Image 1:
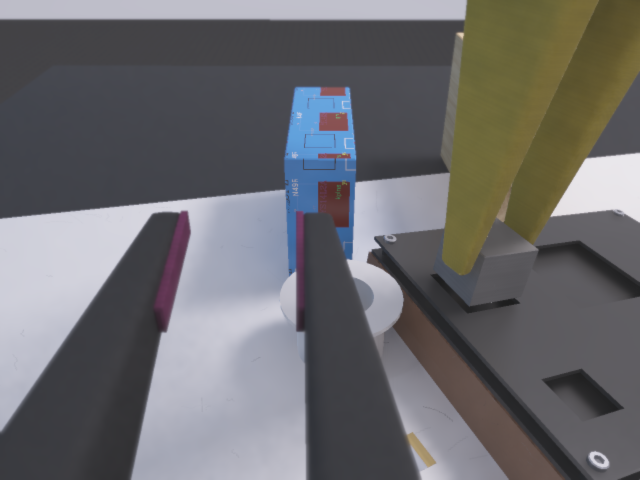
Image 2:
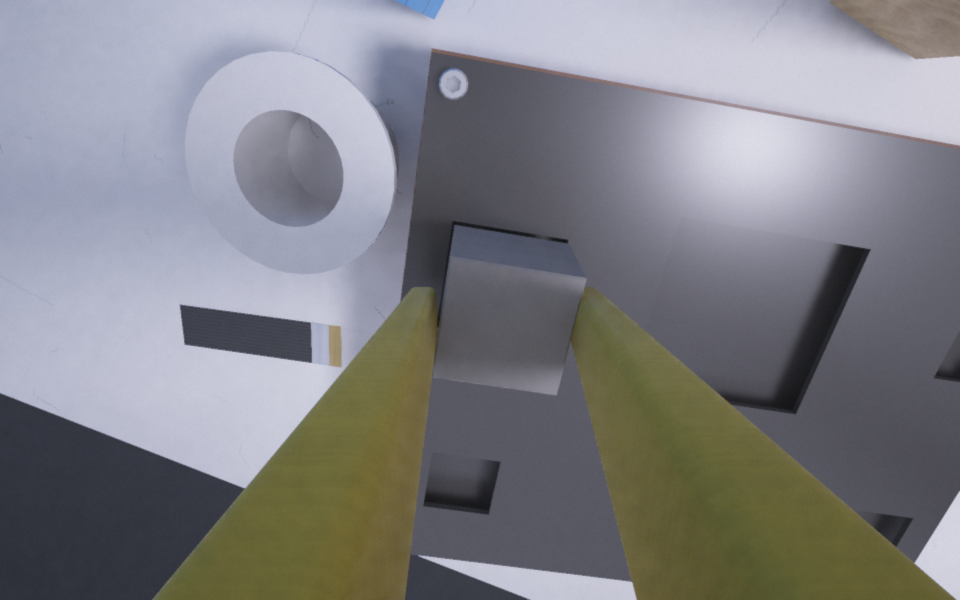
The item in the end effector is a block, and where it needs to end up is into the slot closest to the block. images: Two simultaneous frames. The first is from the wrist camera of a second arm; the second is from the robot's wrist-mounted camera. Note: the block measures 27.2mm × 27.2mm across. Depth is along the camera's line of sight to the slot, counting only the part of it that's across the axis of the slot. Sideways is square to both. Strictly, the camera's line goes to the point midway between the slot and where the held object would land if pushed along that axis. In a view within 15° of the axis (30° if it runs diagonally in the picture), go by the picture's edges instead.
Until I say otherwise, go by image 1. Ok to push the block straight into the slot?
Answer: Yes. It's lined up and straight, so guide it straight in.
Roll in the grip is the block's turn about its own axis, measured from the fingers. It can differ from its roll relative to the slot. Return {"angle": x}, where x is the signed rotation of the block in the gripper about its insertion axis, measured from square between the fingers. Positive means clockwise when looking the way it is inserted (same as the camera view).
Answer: {"angle": 10}
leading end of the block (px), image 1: [475, 283]
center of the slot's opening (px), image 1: [474, 288]
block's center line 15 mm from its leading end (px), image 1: [485, 254]
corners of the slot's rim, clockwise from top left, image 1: [430, 274], [480, 266], [520, 303], [467, 313]
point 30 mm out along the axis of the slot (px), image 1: [493, 229]
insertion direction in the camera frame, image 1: [-0.13, 0.86, 0.50]
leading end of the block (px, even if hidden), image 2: [501, 287]
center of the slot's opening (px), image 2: [500, 284]
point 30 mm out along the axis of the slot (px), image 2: [505, 338]
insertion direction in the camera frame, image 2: [0.00, -0.38, 0.92]
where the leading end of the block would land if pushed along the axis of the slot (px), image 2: [501, 283]
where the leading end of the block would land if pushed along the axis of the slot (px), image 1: [474, 288]
